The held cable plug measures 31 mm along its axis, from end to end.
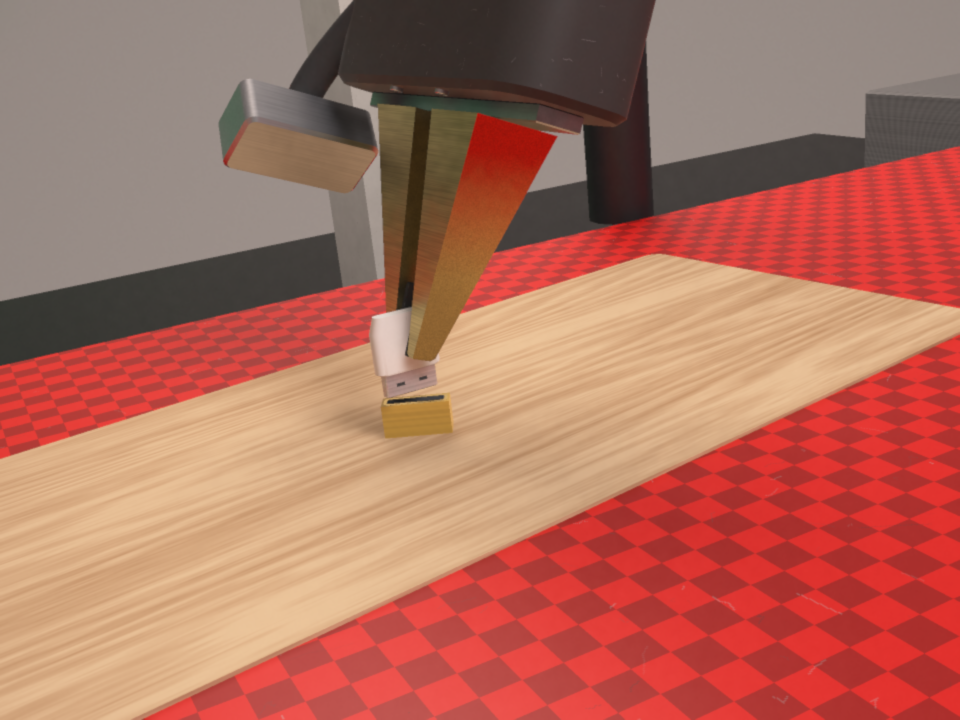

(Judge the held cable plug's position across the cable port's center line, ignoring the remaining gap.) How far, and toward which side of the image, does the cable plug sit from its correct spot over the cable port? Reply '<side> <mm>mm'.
left 1.2mm
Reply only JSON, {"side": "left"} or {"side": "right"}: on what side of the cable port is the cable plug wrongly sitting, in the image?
{"side": "left"}
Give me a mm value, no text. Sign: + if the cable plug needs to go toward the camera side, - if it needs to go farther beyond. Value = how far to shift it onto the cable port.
-2.1
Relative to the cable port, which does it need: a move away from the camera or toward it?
away
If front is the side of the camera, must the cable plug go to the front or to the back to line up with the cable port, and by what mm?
To the back, 2.1 mm.
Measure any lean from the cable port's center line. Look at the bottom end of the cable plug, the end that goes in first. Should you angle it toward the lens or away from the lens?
away
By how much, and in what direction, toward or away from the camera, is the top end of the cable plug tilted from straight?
4.2° away from the camera
